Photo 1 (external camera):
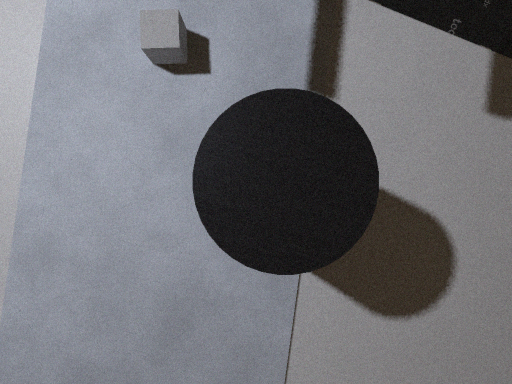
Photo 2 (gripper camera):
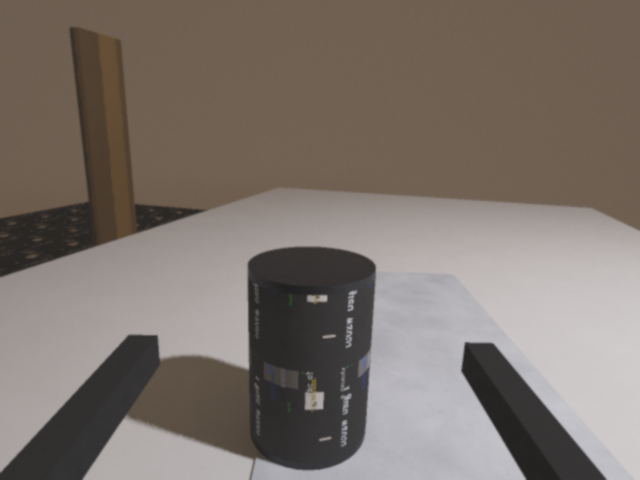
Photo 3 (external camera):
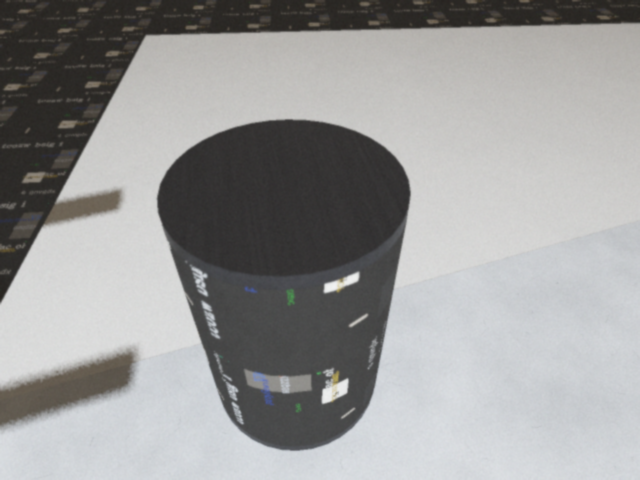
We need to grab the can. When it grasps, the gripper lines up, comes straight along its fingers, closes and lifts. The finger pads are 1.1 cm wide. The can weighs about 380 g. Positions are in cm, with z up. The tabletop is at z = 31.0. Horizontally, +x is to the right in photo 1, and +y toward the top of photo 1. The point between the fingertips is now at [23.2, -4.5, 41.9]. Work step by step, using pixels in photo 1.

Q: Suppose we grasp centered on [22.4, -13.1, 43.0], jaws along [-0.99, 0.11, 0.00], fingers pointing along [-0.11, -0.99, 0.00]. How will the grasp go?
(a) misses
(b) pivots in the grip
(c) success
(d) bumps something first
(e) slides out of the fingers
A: Open fingertips: [149, 127] and [440, 160]
Their height above the table: 12.0 cm
Way in: clear.
Between the pads: nothing. They close 0.5 cm to the side of it.
Answer: a
